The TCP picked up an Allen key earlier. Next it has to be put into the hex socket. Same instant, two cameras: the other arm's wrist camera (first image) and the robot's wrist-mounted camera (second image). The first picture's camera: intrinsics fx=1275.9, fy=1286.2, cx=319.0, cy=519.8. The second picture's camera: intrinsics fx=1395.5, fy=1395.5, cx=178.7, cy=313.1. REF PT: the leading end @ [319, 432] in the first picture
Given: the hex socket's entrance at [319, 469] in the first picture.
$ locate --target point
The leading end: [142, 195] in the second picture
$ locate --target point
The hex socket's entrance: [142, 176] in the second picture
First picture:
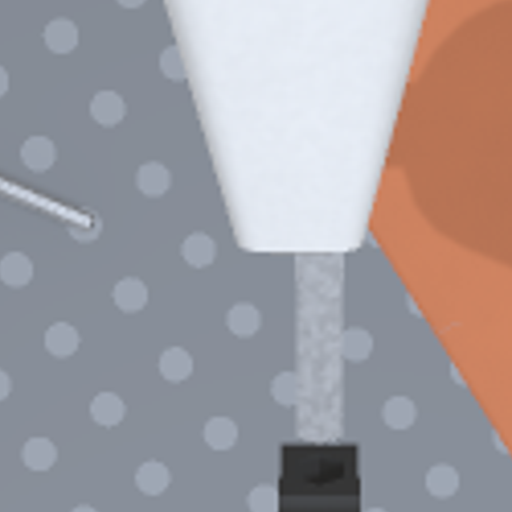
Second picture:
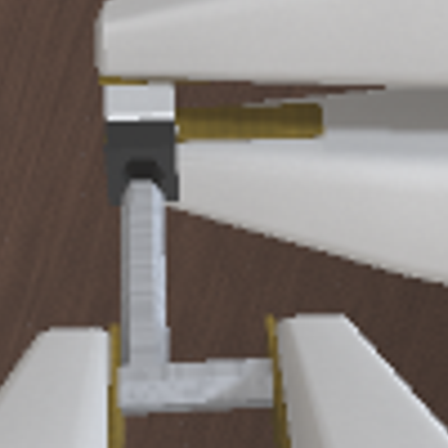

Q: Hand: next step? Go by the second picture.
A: It's lined up and straight, so guide it straight in.
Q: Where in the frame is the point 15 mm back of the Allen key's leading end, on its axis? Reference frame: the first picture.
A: [319, 284]
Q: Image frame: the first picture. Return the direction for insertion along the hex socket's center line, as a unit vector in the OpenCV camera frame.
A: [0.00, 0.79, 0.61]
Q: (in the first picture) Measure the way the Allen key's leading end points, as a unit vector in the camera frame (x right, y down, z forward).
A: [0.00, 0.79, 0.61]
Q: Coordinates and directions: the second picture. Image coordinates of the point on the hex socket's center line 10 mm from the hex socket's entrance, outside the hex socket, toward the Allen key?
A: [142, 224]
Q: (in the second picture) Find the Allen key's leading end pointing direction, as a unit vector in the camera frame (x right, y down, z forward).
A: [-0.03, -0.60, 0.80]
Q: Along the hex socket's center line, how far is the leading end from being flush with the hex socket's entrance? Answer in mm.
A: 4.1 mm
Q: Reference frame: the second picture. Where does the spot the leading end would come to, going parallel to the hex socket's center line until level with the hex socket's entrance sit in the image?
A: [142, 176]
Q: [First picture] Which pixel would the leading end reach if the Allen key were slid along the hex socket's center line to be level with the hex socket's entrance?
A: [319, 469]
